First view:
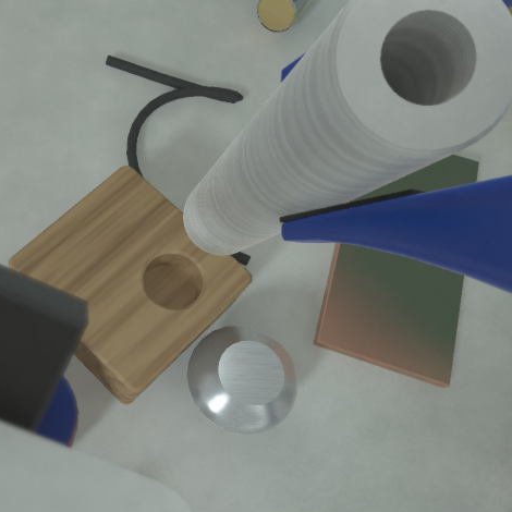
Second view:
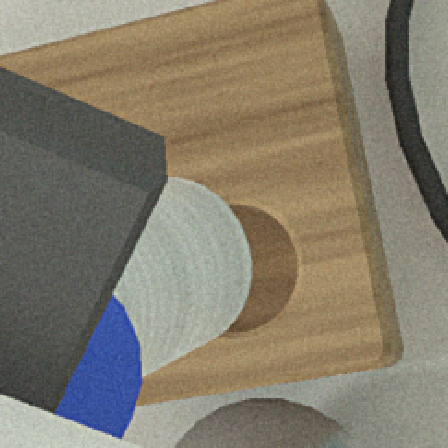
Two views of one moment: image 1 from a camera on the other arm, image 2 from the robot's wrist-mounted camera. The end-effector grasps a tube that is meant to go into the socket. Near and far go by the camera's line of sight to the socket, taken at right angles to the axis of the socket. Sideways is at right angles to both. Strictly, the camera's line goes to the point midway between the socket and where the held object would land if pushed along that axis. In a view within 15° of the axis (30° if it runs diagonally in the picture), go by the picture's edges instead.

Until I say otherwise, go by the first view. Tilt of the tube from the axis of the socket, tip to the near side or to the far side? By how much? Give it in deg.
Far side, 17°
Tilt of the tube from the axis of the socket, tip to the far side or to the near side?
Far side
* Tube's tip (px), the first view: (222, 216)
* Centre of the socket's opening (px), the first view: (173, 279)
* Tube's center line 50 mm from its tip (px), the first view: (275, 175)
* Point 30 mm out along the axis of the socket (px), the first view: (188, 250)
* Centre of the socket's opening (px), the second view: (232, 267)
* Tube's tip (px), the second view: (171, 262)
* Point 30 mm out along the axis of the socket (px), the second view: (197, 254)
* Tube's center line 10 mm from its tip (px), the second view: (141, 273)
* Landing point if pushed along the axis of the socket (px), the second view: (247, 285)
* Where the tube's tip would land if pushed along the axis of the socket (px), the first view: (184, 282)
